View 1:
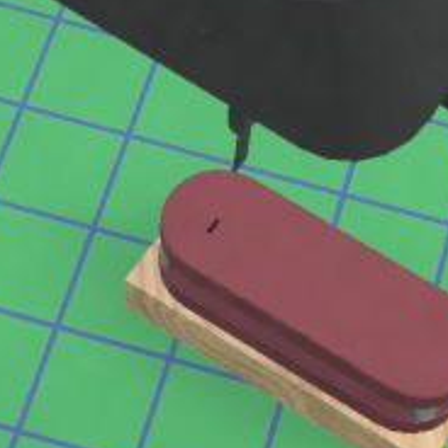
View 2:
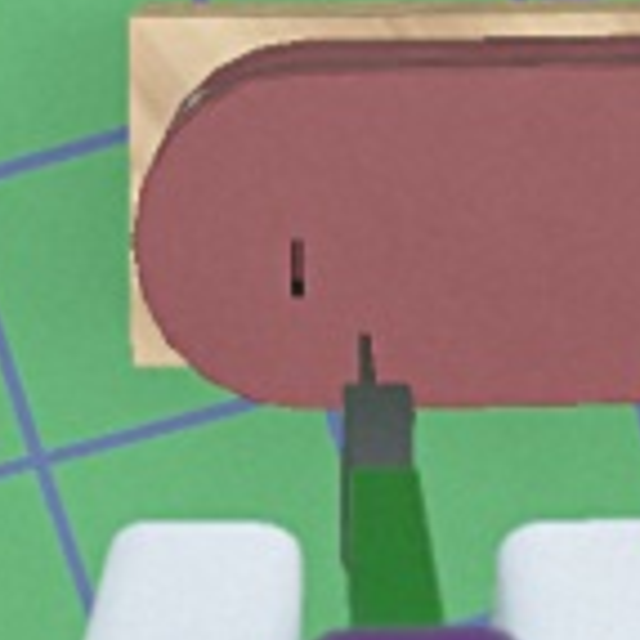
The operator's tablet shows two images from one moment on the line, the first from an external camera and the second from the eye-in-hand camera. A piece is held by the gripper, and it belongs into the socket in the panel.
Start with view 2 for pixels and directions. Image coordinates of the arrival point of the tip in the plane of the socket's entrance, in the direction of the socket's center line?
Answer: (356, 264)
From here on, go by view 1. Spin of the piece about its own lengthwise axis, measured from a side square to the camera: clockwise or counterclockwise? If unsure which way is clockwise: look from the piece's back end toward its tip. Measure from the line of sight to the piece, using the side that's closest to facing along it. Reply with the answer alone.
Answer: Clockwise
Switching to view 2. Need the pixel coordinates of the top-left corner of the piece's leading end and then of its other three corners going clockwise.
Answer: (358, 331), (369, 331), (368, 396), (357, 396)
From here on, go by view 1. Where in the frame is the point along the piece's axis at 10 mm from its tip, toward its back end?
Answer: (243, 136)
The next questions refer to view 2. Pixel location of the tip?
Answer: (363, 364)
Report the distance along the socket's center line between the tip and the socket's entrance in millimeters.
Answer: 27.8 mm
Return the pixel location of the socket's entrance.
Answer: (297, 268)
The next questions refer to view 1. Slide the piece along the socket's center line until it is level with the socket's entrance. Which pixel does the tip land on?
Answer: (231, 234)
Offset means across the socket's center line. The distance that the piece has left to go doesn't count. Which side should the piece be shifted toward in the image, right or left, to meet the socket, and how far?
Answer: Left, 3.8 mm
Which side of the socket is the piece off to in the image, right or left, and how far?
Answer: Right, 3.8 mm
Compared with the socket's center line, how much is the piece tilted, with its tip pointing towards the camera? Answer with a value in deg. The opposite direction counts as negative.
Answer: 0
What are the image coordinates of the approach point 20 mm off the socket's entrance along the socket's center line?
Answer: (218, 175)
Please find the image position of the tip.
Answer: (239, 164)
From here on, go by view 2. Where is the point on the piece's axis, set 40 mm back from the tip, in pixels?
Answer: (392, 610)
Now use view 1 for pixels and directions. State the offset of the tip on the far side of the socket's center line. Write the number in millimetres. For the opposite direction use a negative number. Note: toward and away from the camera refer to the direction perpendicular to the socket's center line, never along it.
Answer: -1.7
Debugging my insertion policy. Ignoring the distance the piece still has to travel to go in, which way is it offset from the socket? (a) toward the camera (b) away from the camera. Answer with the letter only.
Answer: a
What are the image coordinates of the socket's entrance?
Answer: (213, 225)
